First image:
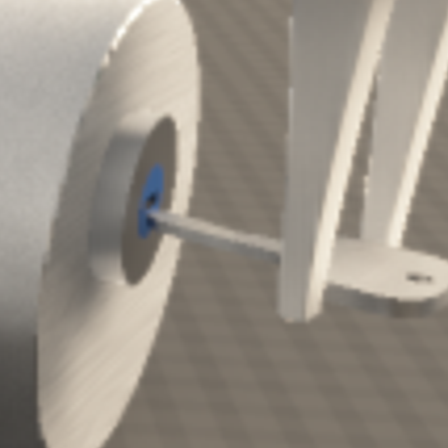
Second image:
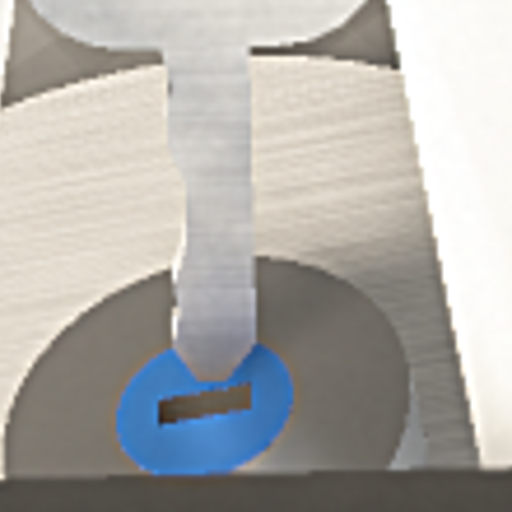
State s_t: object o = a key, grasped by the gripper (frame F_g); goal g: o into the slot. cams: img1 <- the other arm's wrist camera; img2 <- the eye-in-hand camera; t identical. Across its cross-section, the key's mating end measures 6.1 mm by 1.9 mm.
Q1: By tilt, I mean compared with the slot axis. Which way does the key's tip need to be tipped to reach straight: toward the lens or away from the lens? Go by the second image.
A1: Toward the lens, by 2°.

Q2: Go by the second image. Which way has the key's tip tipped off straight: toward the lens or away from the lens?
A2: Away from the lens, by 2°.

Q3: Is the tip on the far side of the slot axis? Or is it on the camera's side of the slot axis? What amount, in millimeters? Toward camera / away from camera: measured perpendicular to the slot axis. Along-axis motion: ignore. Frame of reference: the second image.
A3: far side, 2.4 mm

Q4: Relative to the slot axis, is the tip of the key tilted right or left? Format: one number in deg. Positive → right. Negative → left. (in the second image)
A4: -10

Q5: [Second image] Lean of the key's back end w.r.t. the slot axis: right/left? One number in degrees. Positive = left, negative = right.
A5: -10

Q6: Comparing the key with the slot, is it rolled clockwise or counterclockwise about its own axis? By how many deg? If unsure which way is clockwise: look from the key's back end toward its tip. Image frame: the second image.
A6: 0°
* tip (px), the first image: (149, 217)
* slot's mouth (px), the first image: (150, 201)
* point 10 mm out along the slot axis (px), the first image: (211, 213)
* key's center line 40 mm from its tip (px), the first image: (388, 280)
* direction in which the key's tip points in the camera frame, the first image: [-0.80, -0.28, 0.53]
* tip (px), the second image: (211, 370)
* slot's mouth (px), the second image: (204, 404)
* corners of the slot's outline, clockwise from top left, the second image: (157, 399), (250, 383), (252, 409), (157, 426)
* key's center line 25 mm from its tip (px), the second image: (201, 48)
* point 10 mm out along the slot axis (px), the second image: (172, 280)
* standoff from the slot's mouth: 0.3 mm
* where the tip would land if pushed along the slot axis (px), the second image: (212, 374)
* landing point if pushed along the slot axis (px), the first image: (147, 217)
